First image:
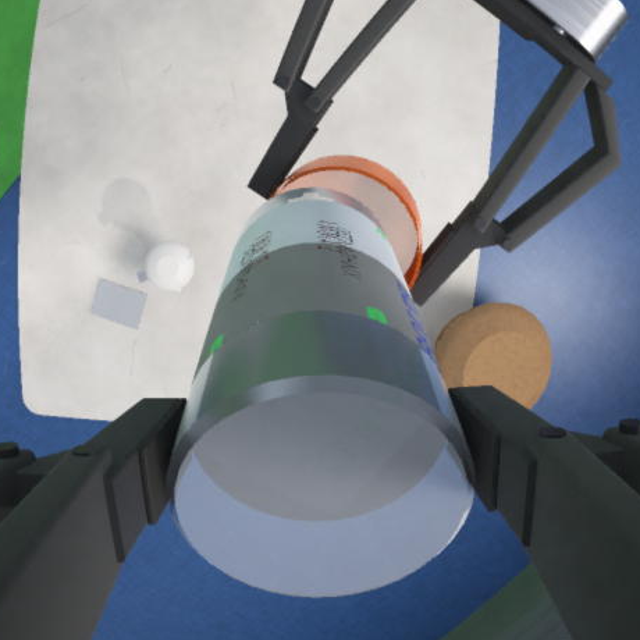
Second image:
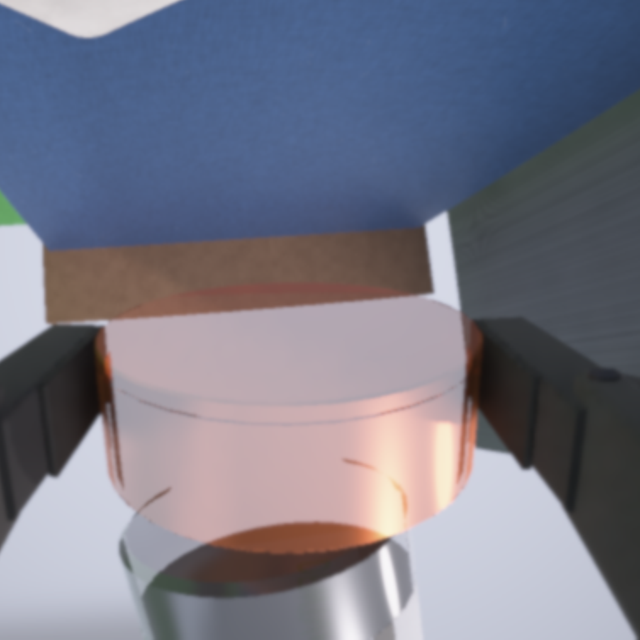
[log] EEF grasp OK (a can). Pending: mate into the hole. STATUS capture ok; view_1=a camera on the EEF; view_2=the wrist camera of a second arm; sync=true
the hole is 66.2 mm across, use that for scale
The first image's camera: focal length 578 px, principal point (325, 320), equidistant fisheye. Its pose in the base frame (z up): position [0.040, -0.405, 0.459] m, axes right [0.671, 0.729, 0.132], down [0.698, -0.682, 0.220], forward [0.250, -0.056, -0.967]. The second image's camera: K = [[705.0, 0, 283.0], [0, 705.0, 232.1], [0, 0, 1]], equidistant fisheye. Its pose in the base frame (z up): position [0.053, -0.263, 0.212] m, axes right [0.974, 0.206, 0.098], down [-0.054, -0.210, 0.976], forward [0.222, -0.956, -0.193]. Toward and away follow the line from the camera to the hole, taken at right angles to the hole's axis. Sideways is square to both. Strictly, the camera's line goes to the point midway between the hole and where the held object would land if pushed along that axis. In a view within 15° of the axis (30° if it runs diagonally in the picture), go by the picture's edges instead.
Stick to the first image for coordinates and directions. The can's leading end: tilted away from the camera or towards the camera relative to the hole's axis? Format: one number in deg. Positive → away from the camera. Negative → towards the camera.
4

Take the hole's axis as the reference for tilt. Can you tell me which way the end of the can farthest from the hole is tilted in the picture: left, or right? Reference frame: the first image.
Right
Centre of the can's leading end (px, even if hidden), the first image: (312, 262)
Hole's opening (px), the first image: (336, 249)
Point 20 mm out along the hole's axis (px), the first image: (330, 268)
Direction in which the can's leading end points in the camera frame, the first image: [-0.03, -0.46, 0.89]
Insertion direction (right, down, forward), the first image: [0.14, -0.45, 0.88]
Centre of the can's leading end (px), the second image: (259, 509)
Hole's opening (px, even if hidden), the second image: (289, 449)
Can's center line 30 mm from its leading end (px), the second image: (283, 624)
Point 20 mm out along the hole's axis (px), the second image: (291, 535)
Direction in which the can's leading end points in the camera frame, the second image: [-0.16, -0.98, -0.07]
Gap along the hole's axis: 16.1 mm
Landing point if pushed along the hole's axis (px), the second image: (257, 441)
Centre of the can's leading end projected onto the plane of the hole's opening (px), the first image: (318, 248)

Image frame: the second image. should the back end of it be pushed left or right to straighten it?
left

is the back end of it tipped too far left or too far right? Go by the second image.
right
